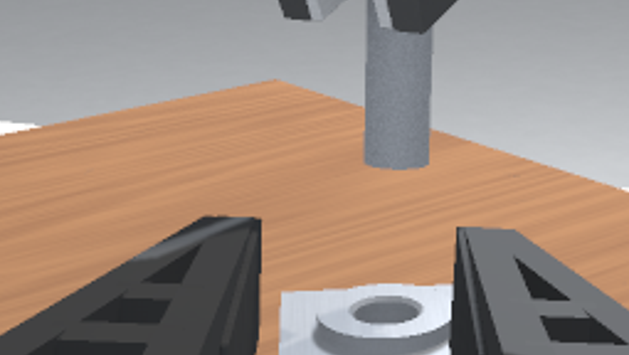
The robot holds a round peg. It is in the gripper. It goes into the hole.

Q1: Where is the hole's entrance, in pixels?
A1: (385, 309)
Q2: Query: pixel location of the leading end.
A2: (396, 162)
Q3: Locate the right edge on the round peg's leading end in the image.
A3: (429, 163)
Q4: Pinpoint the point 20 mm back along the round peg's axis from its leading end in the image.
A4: (399, 37)
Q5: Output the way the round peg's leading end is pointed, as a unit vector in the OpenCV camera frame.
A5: [-0.02, 0.97, 0.25]
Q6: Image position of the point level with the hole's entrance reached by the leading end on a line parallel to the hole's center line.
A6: (399, 299)
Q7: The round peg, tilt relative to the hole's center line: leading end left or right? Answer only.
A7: left
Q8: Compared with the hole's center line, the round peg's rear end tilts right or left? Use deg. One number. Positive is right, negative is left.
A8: 3
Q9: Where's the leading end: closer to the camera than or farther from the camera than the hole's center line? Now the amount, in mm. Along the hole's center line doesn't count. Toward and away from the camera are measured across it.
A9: farther, 4.0 mm
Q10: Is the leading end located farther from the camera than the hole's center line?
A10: yes
